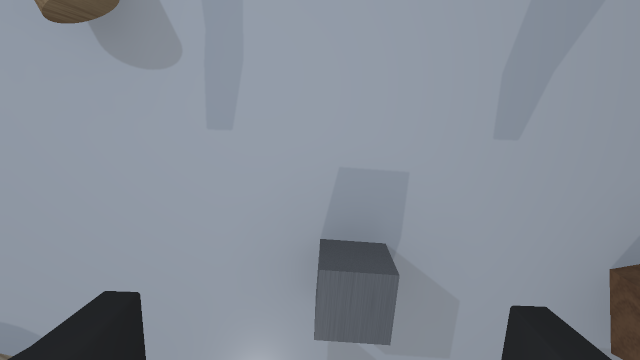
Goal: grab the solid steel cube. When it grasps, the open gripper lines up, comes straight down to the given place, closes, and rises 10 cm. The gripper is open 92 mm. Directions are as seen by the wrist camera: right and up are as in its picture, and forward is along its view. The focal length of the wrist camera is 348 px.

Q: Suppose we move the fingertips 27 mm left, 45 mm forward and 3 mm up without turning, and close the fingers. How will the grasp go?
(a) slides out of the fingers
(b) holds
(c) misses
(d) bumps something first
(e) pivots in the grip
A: d

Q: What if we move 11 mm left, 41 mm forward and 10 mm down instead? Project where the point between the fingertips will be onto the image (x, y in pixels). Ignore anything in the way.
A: [293, 315]

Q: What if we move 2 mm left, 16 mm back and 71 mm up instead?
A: [314, 36]

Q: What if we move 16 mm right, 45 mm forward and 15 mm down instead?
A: [363, 325]
